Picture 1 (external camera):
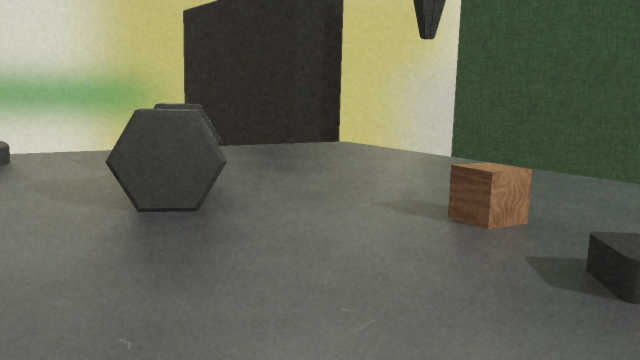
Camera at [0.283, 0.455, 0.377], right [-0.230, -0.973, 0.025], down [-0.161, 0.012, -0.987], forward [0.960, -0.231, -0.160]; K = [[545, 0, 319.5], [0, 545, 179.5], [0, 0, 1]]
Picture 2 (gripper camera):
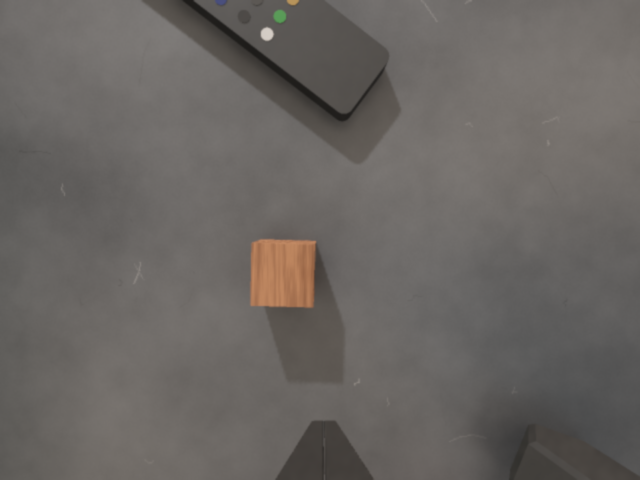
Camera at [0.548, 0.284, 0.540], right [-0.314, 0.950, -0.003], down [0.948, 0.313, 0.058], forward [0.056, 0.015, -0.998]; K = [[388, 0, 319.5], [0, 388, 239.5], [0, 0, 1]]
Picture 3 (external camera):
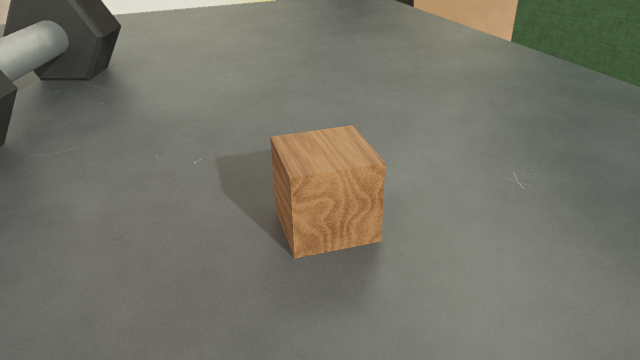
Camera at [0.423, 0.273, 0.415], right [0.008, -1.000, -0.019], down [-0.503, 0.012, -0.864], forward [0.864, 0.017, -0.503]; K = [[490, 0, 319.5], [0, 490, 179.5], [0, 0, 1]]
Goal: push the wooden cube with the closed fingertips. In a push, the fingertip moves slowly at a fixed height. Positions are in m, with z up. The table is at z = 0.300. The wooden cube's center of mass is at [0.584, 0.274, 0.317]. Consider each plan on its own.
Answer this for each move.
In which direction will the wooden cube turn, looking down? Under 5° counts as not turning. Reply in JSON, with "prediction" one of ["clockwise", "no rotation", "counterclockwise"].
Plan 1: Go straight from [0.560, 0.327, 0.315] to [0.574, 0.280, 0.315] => {"prediction": "counterclockwise"}
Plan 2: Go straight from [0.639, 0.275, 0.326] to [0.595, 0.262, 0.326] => {"prediction": "clockwise"}
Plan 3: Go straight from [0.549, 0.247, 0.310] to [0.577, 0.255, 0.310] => {"prediction": "counterclockwise"}
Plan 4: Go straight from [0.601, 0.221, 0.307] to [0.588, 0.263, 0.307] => {"prediction": "no rotation"}
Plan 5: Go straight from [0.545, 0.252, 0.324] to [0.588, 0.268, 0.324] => {"prediction": "counterclockwise"}
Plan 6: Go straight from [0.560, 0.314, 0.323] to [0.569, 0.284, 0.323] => {"prediction": "counterclockwise"}
